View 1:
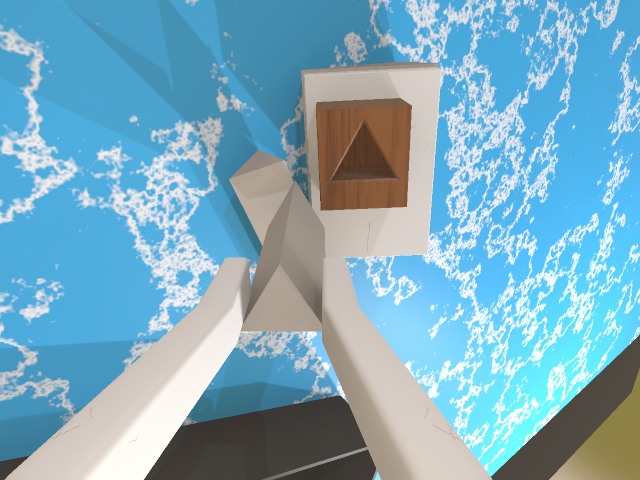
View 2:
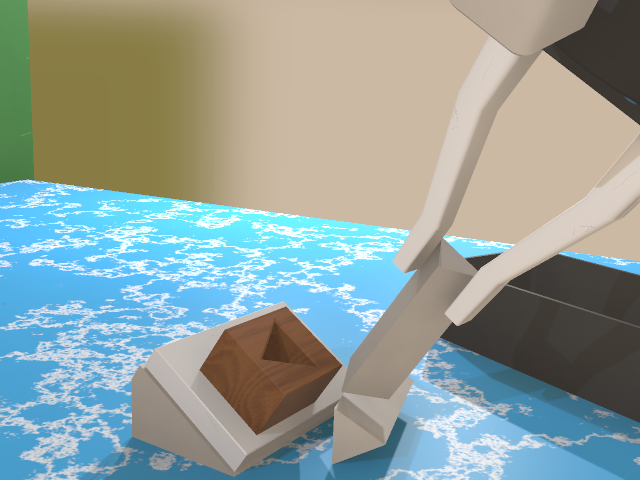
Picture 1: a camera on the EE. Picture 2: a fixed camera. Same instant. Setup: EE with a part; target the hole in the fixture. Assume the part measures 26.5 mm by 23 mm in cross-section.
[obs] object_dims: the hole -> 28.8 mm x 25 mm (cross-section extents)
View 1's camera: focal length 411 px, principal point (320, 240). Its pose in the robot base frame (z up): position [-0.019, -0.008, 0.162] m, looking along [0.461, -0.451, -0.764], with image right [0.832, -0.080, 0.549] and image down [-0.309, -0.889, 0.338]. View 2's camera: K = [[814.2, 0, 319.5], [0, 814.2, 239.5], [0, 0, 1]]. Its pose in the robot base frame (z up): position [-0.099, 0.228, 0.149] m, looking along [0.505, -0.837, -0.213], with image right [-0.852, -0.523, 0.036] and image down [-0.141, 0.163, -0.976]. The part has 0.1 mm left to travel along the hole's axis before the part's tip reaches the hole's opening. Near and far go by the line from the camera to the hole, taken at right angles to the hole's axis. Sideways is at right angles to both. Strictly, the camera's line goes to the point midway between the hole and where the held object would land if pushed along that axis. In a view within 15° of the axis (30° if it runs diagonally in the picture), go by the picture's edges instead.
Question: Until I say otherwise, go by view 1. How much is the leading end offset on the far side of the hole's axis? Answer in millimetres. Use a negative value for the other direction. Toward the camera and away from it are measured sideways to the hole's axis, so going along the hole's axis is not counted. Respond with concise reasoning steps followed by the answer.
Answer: View 1: leading end at (295, 212), hole at (363, 161)
View 2: leading end at (360, 382), hole at (285, 347)
Let g be the gap along the axis, d the offset away from view 1's camera, and s the offset to the right in view 1
s ≈ -31.7 mm
In view 1 it looks 10.1 mm out along the axis: 0.27 g + 0.91 d + 0.3 s = 10.1
In view 2 it looks 6.3 mm out along the axis: 0.81 g + 0.56 d + 0.18 s = 6.3
Solving: g = -0.1 mm, d = 21.6 mm
=> +21.6
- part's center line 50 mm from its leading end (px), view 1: (288, 265)
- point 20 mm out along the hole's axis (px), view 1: (368, 174)
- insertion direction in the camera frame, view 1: [0.00, -0.43, 0.90]
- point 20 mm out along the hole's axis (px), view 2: (307, 316)
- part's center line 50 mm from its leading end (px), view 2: (420, 306)
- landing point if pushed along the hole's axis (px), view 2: (360, 382)
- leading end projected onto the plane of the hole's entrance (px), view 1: (295, 212)
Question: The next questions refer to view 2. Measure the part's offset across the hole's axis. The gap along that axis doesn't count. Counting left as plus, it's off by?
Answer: -36.1 mm
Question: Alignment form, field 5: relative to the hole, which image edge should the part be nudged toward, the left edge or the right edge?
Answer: Left edge
